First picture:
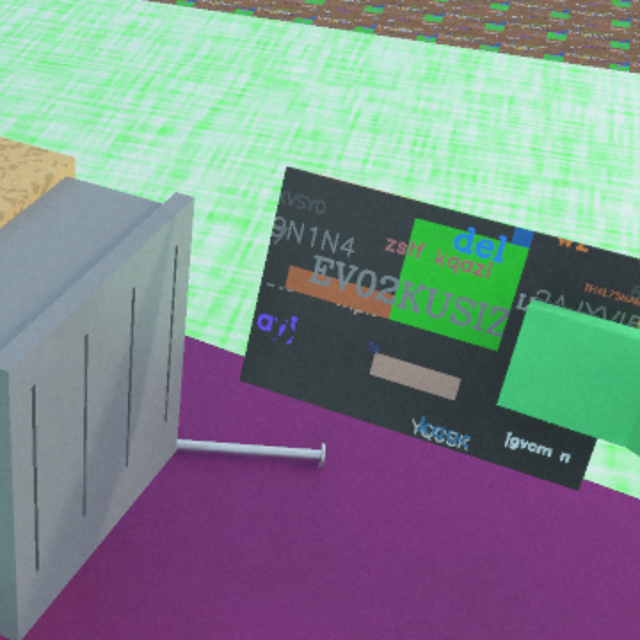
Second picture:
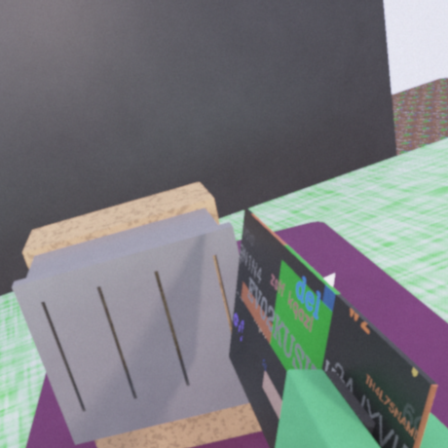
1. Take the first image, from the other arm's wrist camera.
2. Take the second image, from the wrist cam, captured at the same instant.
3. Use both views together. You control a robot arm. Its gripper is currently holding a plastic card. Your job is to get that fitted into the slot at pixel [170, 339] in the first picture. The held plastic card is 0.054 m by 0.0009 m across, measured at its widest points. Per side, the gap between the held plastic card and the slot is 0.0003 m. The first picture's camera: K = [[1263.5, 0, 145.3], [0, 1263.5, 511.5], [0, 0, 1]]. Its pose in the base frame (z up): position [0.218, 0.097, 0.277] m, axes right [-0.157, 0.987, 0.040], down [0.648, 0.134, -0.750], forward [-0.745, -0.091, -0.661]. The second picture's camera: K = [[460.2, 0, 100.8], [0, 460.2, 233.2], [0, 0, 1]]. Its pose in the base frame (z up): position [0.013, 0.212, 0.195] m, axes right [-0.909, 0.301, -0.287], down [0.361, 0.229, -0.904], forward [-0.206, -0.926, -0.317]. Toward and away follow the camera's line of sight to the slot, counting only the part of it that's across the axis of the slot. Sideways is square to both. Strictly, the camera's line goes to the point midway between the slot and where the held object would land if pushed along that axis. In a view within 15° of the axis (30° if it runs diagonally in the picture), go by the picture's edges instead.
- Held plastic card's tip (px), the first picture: (262, 277)
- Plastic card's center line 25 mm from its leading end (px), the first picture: (358, 305)
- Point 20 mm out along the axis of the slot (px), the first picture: (240, 361)
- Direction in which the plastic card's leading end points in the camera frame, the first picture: [-0.89, -0.33, 0.32]
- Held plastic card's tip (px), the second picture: (237, 286)
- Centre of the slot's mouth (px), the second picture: (228, 316)
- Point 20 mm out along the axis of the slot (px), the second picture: (243, 345)
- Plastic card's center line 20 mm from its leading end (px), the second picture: (256, 316)
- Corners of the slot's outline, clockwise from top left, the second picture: (213, 257), (216, 256), (243, 370), (239, 371)
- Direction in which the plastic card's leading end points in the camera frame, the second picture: [0.00, -0.33, 0.94]
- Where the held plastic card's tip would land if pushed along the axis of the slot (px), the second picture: (220, 260)
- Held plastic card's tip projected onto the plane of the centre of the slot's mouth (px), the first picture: (179, 252)

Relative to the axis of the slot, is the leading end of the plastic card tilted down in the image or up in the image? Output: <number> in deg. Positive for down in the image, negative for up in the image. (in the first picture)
0

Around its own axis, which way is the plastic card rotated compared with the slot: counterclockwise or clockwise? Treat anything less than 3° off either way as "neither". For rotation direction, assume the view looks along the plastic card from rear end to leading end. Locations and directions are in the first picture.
Clockwise

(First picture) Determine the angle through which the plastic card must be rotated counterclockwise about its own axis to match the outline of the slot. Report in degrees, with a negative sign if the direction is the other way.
17

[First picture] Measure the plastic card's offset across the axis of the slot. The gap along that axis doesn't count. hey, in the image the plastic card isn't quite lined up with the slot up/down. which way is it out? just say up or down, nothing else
up

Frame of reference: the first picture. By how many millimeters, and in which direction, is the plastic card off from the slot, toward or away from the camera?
12.3 mm toward the camera

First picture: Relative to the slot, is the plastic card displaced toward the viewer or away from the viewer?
Toward the viewer
